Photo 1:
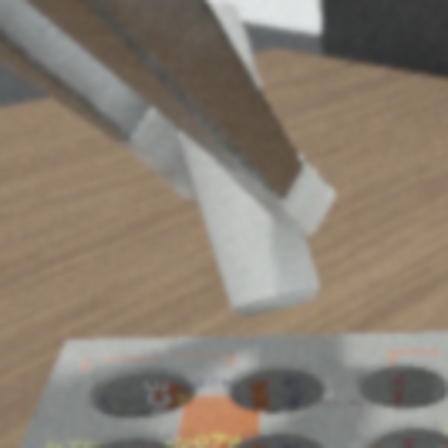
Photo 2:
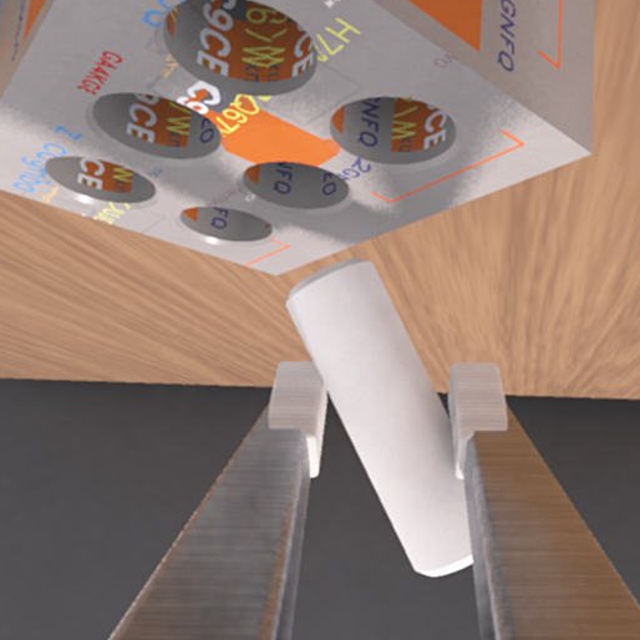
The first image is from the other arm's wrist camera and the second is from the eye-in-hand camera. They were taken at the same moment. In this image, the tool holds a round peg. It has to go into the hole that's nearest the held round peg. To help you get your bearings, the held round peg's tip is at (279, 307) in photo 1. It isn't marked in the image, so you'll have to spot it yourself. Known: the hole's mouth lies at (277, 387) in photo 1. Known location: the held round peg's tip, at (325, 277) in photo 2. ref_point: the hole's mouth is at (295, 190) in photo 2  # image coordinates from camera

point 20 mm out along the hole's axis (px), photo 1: (270, 303)
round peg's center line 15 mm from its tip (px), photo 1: (258, 239)
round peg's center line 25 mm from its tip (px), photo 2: (379, 386)
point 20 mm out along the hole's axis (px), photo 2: (286, 288)
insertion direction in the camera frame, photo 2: [0.07, -0.99, 0.16]
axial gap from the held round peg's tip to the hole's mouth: 1.48 cm
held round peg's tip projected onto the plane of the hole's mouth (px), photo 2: (331, 208)
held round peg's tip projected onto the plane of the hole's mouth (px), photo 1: (283, 366)

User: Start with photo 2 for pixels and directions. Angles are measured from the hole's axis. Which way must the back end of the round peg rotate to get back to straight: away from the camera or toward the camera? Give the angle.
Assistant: Toward the camera, 4°

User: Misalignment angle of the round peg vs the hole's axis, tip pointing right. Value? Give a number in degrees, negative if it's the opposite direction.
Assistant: -31

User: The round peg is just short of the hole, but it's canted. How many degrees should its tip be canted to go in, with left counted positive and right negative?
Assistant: -31°

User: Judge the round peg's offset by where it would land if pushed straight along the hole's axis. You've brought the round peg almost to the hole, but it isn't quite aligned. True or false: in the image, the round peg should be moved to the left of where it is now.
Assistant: True

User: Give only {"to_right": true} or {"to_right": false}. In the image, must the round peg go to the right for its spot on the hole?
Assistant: {"to_right": false}

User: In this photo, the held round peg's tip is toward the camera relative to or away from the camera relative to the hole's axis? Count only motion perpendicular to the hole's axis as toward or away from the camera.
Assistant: away

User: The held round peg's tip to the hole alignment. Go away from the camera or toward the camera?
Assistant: toward
